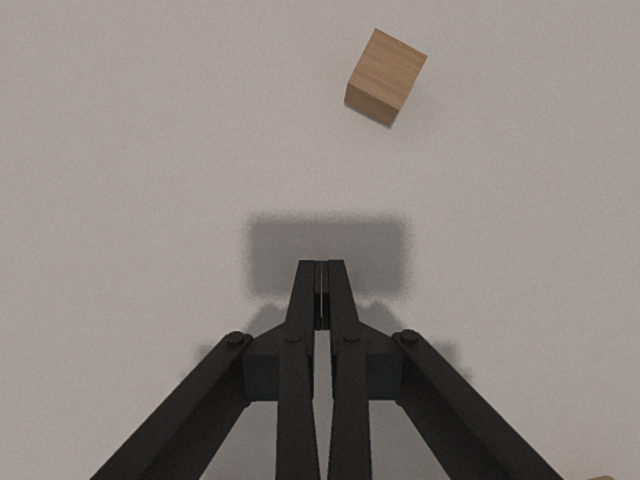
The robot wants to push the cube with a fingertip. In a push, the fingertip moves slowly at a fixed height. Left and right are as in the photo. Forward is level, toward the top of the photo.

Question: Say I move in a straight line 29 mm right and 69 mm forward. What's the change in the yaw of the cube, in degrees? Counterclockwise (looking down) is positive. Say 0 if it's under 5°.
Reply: 30
